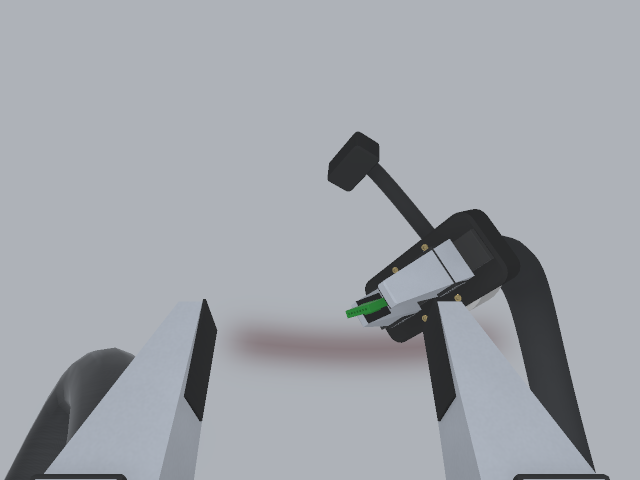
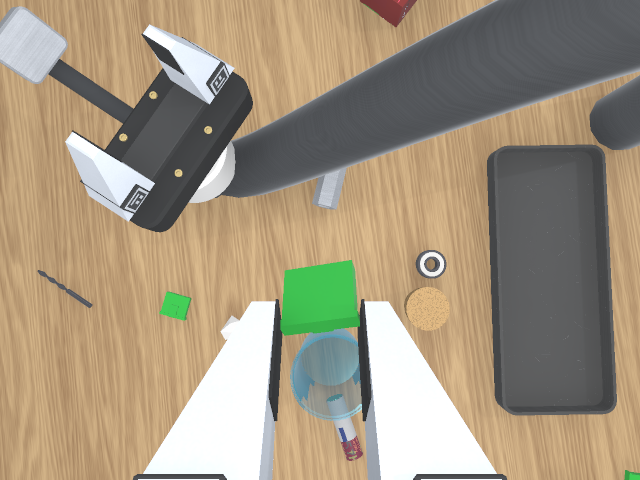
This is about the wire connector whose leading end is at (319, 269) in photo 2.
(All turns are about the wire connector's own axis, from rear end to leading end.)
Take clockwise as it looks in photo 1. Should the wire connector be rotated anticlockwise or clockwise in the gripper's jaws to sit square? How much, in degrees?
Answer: anticlockwise, 15°

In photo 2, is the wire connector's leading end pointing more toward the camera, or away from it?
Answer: away

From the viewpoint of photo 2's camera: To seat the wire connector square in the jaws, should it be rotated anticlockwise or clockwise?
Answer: clockwise

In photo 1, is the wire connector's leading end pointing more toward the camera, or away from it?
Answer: toward
